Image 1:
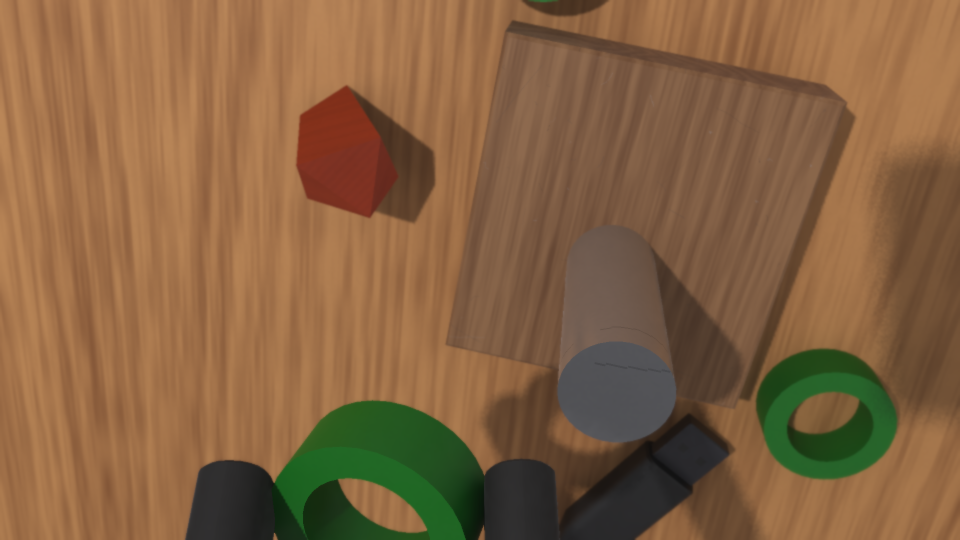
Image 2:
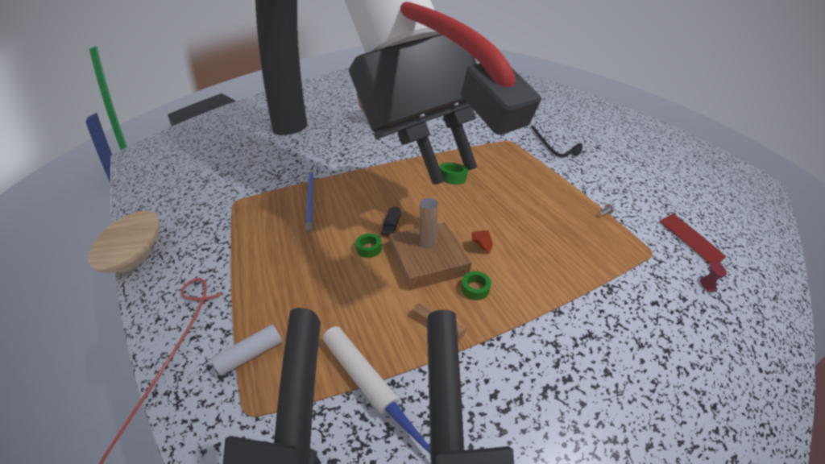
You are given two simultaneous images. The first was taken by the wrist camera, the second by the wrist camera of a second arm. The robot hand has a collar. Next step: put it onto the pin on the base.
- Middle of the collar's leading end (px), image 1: (395, 482)
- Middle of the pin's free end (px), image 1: (616, 393)
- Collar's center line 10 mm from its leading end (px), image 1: (367, 532)
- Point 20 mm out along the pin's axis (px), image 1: (620, 481)
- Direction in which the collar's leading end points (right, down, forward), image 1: [0.27, -0.41, 0.87]
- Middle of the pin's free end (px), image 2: (428, 203)
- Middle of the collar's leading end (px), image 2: (452, 178)
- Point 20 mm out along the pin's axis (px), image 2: (429, 184)
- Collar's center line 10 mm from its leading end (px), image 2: (453, 168)
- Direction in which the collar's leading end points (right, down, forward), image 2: [-0.10, 0.83, 0.55]
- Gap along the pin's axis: 13.1 mm
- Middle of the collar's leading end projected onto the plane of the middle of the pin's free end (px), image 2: (451, 190)
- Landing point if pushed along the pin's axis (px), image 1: (413, 427)

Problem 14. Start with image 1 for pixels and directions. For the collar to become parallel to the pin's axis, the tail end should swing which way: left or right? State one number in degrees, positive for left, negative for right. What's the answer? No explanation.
-8

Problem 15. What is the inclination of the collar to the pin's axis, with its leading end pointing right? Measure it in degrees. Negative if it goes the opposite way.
+8

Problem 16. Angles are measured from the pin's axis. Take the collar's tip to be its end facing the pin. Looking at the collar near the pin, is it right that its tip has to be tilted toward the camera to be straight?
No

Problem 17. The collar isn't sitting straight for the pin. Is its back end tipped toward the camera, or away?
Away

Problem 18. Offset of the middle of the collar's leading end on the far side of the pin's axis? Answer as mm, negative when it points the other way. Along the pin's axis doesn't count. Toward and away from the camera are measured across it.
+11.6

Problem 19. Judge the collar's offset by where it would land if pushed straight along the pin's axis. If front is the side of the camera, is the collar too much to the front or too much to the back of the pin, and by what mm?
Too much to the back, 11.6 mm.

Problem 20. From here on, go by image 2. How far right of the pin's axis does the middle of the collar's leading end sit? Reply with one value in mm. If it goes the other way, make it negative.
+20.0
